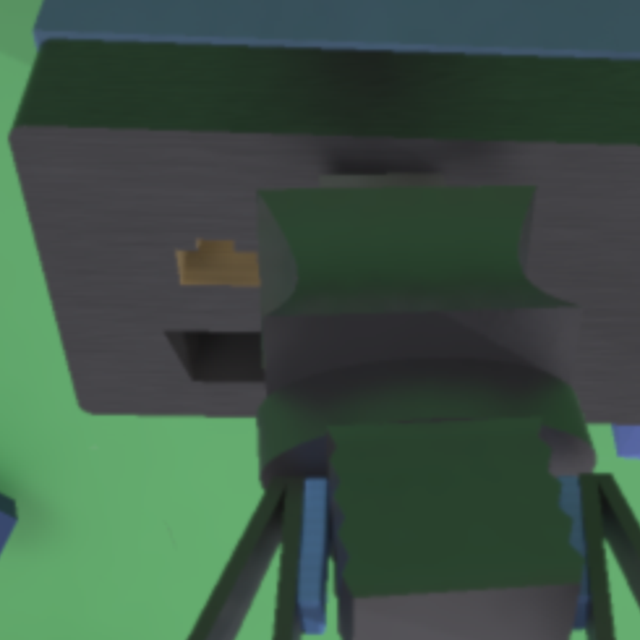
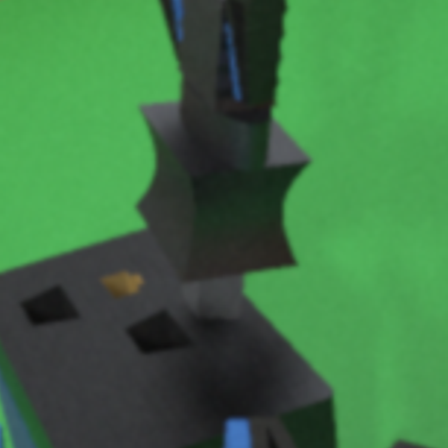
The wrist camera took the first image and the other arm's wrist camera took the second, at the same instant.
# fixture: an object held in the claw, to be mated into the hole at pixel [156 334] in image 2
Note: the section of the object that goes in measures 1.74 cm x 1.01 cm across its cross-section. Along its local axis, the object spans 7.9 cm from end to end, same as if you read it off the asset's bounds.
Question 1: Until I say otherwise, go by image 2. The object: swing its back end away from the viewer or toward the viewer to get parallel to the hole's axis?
Away
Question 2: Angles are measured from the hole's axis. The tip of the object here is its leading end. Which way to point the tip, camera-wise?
Toward the camera.
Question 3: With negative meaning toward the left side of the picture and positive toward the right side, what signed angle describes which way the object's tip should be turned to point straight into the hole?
+11°
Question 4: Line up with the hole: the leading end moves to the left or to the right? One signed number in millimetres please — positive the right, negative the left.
-13.4
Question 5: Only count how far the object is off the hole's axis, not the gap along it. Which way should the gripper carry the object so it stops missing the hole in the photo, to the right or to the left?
It should carry it to the left.
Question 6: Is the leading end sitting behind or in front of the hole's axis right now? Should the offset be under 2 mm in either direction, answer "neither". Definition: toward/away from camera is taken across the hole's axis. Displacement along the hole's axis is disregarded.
Behind
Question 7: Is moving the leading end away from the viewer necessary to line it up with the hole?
No
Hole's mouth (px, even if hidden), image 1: x=402, y=273
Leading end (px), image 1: x=380, y=204
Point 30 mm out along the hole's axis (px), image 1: x=399, y=423
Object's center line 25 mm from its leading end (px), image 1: x=399, y=306
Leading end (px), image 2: x=208, y=302
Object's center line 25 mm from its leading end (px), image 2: x=215, y=212
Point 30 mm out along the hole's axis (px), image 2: x=137, y=222
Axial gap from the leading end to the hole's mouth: 1.9 mm
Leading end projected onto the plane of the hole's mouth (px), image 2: x=209, y=309
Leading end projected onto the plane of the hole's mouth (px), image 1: x=380, y=195
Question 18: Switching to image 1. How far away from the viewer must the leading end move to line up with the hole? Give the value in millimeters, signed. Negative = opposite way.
14.9
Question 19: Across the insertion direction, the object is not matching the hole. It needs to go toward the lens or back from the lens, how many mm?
Back from the lens, 14.9 mm.
